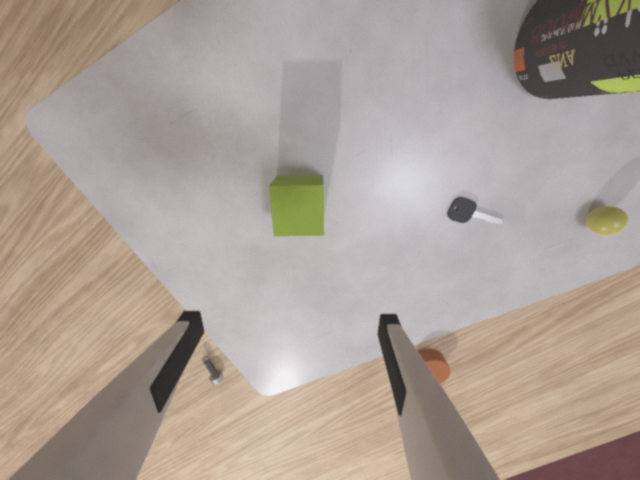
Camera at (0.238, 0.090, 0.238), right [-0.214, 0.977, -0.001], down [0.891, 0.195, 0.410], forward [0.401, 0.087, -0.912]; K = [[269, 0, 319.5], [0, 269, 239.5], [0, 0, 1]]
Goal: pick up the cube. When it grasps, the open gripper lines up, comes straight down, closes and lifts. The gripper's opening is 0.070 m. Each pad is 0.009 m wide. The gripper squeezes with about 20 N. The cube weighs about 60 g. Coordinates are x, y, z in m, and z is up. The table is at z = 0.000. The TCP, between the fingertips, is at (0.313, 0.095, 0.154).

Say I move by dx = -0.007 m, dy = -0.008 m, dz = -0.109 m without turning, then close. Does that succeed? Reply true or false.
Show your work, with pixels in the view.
Open fingertips: (250, 213) and (342, 214)
Their height above the table: 0.044 m
Way in: clear.
Between the pads: nothing. They close 0.004 m short of it.
Answer: false

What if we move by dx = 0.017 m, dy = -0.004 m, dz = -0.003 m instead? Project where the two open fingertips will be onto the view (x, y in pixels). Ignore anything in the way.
(194, 344) and (355, 346)

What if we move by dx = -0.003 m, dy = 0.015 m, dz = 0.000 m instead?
(240, 322) and (415, 325)

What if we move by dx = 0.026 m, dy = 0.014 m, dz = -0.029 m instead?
(249, 326) and (378, 328)

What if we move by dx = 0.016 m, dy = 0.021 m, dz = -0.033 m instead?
(265, 307) and (393, 309)

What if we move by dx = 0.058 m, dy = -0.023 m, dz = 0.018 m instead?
(124, 449) and (292, 451)

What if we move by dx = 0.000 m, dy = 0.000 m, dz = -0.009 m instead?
(211, 306) and (373, 309)

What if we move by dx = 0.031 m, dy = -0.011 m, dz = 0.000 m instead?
(174, 371) and (332, 373)

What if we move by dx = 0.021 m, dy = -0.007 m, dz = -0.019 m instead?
(203, 325) and (345, 327)
